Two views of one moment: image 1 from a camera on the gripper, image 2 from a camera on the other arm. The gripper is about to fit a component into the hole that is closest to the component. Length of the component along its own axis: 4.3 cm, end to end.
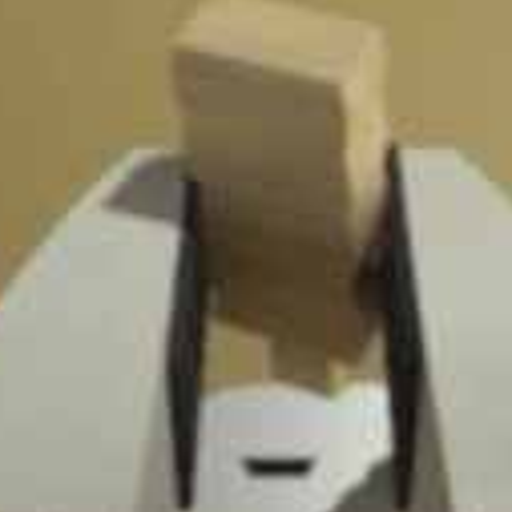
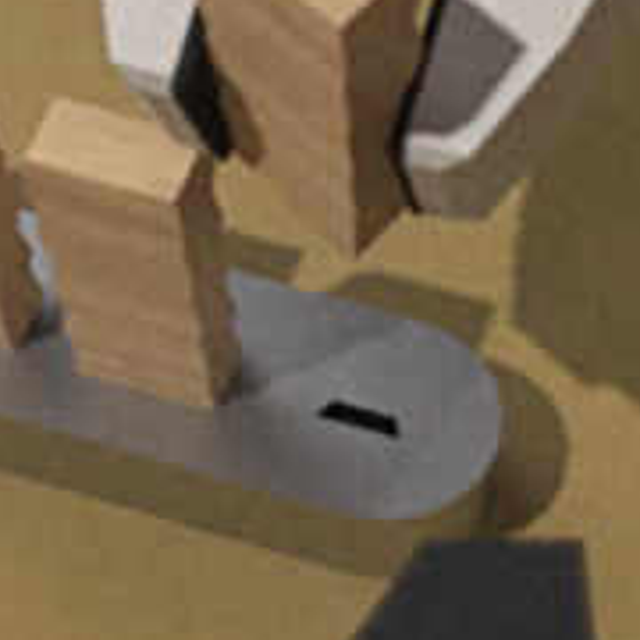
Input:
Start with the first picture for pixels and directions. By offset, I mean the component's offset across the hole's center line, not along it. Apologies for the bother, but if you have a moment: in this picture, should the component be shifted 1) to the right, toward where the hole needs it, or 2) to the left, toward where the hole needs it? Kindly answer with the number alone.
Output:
2

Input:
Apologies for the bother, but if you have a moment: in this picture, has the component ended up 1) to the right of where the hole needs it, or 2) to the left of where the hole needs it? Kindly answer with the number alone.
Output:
1

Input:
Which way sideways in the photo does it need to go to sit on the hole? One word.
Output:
left

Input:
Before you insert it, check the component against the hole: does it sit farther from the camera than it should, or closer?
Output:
Closer

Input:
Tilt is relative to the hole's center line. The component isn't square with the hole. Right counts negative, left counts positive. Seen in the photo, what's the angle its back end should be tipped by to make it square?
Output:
-3.3°

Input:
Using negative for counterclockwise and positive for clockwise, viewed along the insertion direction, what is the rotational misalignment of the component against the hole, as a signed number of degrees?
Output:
+23.9°

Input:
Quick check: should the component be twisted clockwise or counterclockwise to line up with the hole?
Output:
counterclockwise

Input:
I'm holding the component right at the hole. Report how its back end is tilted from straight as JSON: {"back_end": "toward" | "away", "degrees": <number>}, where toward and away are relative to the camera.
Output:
{"back_end": "away", "degrees": 10.8}

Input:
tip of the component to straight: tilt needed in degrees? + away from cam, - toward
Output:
+10.8°

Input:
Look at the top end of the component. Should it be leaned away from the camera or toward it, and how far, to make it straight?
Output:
Toward the camera, 10.8 degrees
